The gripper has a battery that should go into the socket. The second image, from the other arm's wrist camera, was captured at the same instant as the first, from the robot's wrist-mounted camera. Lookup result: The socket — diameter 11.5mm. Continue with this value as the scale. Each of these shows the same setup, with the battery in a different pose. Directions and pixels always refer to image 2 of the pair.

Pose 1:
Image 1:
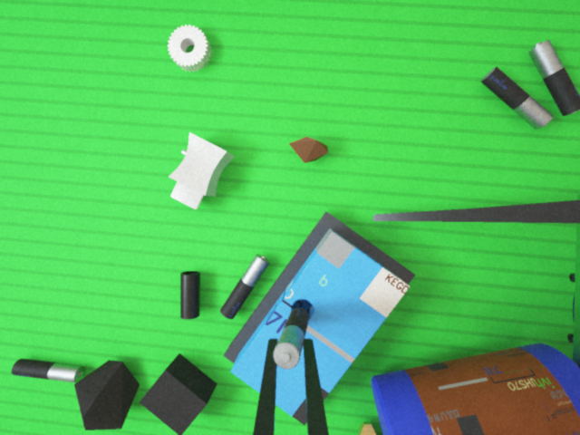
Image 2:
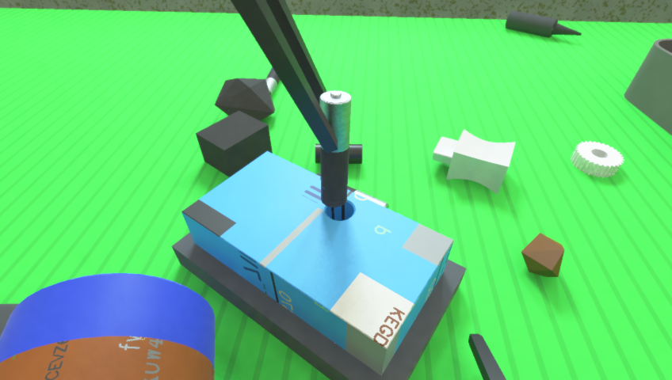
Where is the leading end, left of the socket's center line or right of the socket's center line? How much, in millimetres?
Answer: 2.4 mm left

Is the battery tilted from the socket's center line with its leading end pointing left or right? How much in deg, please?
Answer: 1.4° left
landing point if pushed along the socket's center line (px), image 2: (334,206)
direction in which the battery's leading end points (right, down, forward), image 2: [-0.02, 0.79, 0.61]

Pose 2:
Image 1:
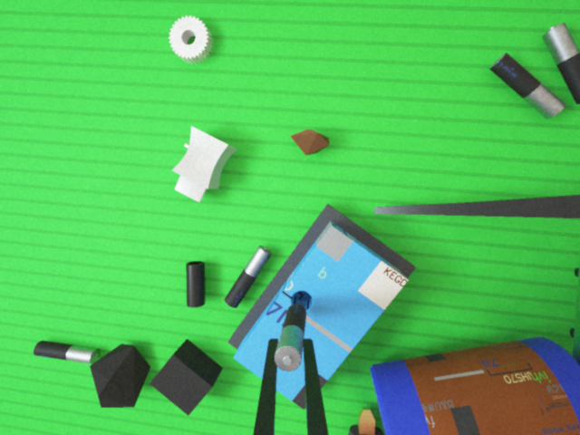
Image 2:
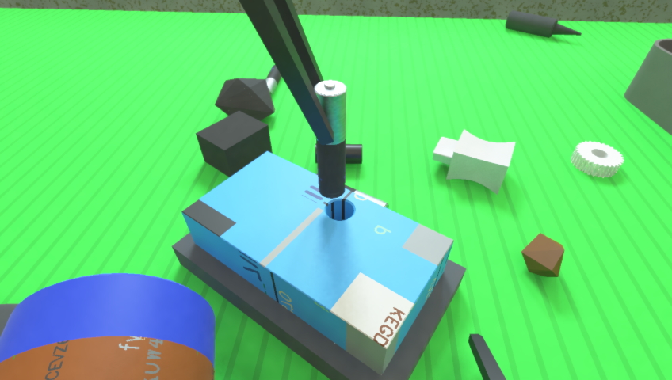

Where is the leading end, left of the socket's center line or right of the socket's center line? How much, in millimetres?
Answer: 3.2 mm left

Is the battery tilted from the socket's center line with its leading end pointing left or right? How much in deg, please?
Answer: 0.0°
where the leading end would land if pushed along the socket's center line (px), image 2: (332,205)
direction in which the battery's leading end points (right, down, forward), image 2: [0.01, 0.73, 0.68]
